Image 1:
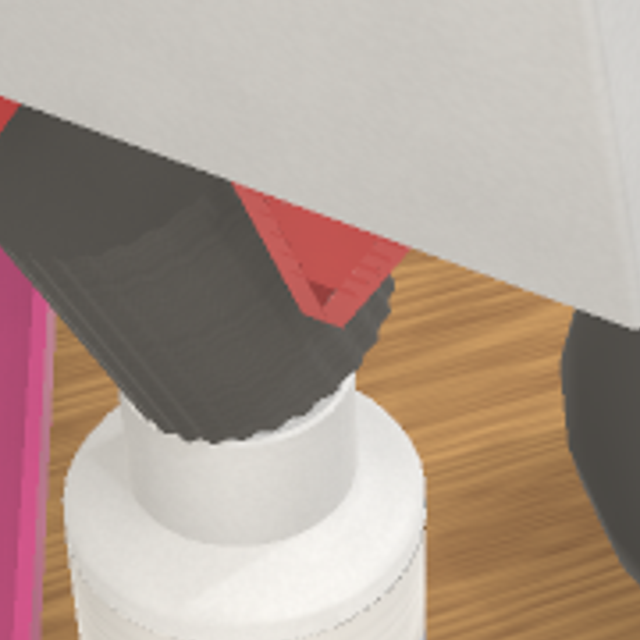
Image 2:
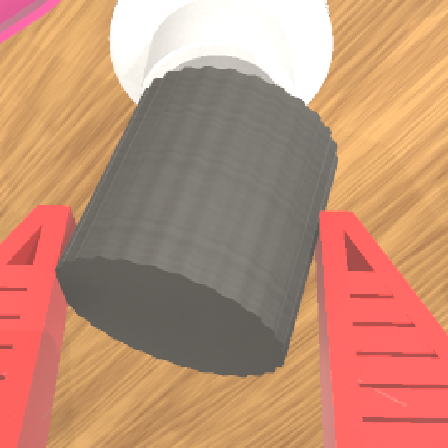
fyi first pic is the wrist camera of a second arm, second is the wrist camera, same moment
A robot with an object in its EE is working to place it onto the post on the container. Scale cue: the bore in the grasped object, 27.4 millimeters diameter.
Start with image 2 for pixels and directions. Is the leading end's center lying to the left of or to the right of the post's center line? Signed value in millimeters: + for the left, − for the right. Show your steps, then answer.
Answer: Leading end at (237, 136), post at (218, 111)
Gap along the axis ≈ 7.3 mm
Pushed straight on, it lands at (237, 110)
Its miss has a component of 19.2 px to the right
Scale that way ≈ 6.03 px/mm
Offset = 19.2 / 6.03 = 3.2 mm
=> -3.2

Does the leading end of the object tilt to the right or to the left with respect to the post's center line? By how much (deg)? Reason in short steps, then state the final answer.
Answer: Leading end at (237, 136)
30 mm back along its center line: (170, 312)
If it were straight, that would be at (235, 280)
The difference has a component of 65.9 px to the left
At about 7.8 px/mm, that's 65.9 / 7.8 = 8.4 mm
Its rear end leans asin(8.4 / 30) = 16° that way, so its leading end points to the right
=> 16° right

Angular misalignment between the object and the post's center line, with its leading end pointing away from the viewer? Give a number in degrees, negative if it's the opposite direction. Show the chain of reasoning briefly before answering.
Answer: If it were straight, the object would be seen about 36° from end-on
It's seen about 56° from end-on
Its rear end leans 56 - 36 = 20° away from the viewer, so its leading end points toward the viewer
=> -20

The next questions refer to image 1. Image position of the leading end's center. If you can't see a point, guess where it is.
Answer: (258, 319)

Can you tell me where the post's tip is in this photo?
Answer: (235, 359)

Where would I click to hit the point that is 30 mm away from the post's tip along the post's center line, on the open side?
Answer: (221, 145)

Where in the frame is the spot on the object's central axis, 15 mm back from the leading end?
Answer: (193, 233)

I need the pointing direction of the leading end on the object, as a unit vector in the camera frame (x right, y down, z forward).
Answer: [0.43, 0.57, 0.69]

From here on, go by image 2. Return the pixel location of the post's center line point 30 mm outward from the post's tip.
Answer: (212, 239)

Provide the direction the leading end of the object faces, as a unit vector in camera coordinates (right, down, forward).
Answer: [0.29, -0.73, 0.62]

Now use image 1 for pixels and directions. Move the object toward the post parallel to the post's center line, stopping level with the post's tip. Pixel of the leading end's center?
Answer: (260, 368)

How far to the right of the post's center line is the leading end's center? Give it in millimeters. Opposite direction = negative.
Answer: 2.7

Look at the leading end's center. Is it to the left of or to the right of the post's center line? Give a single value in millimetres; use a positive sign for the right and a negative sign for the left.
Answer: 2.7
